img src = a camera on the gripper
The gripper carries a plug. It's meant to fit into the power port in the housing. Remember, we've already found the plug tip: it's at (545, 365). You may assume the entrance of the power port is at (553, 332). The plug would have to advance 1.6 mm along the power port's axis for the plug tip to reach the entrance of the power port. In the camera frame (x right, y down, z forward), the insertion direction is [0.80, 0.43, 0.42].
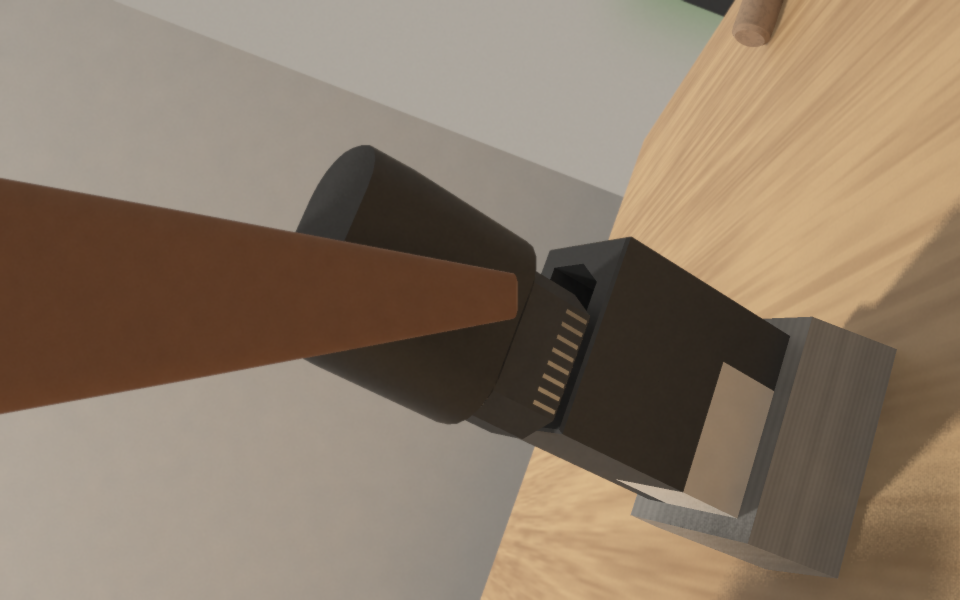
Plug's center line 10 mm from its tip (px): (486, 333)
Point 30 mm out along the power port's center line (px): (358, 226)
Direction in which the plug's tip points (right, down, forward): [0.75, 0.43, 0.51]
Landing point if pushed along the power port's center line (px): (554, 370)
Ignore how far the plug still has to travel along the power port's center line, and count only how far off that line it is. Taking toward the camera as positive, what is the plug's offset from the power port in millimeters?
4.7 mm
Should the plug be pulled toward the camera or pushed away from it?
pushed
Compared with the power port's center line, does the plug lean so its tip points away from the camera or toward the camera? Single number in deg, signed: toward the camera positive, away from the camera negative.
-6
